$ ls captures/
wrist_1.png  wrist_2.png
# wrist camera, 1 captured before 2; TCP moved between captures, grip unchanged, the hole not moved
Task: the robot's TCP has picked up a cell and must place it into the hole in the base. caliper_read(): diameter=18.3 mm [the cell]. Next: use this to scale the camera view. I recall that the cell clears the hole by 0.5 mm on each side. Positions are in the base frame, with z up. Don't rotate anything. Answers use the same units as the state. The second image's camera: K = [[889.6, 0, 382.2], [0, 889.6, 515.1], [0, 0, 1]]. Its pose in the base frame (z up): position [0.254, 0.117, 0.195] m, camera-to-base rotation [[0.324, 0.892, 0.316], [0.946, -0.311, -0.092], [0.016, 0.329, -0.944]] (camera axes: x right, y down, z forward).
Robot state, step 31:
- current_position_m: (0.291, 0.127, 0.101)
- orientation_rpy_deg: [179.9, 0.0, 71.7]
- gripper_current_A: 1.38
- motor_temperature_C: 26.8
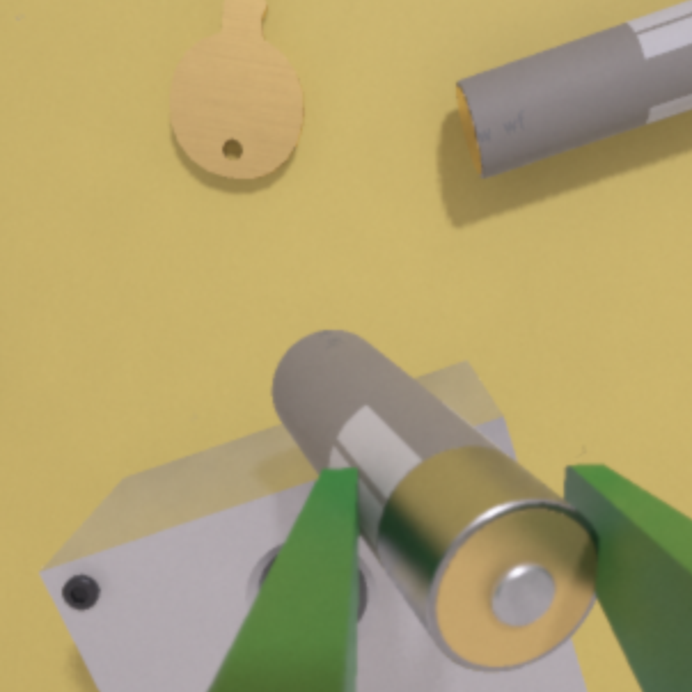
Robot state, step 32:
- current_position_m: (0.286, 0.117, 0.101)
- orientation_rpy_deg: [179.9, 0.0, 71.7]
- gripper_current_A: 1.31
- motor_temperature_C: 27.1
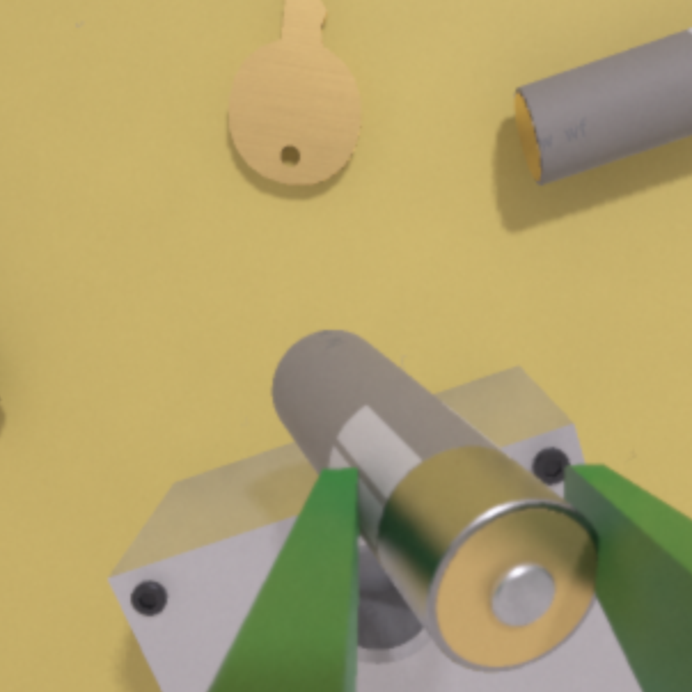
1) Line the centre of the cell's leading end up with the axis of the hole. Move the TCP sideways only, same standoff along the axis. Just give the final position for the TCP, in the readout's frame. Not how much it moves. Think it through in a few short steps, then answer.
Now at (0.286, 0.117, 0.101)
Move by (0.039, -0.005, 0.000)
x: 0.286 + 0.039 = 0.325
y: 0.117 - 0.005 = 0.112
z: 0.101 + 0.000 = 0.101
Final answer: (0.325, 0.112, 0.101)

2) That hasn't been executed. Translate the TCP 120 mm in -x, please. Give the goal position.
(0.166, 0.117, 0.101)
